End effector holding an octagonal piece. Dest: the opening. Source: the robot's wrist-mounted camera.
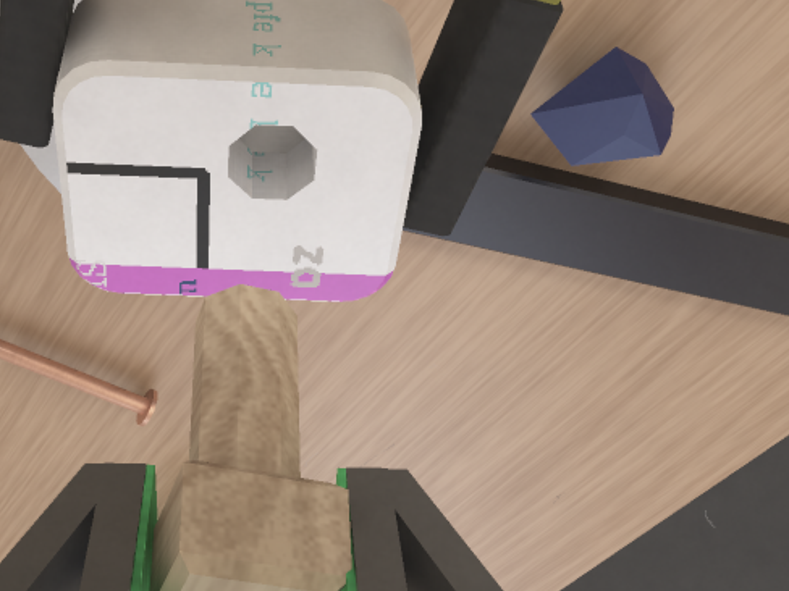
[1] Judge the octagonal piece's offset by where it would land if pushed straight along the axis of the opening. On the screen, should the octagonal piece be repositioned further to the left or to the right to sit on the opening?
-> It should be repositioned further to the right.
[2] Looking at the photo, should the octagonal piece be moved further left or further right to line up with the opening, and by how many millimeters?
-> Further right, 2.4 mm
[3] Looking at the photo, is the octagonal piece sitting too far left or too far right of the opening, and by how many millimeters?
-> Too far left, 2.4 mm
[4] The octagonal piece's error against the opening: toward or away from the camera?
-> Toward
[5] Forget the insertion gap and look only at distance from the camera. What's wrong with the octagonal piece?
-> Too close to the camera.
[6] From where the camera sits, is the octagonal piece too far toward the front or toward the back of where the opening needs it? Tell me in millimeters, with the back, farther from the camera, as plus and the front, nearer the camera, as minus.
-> -5.2 mm
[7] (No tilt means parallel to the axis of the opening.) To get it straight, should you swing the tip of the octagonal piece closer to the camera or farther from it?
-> farther
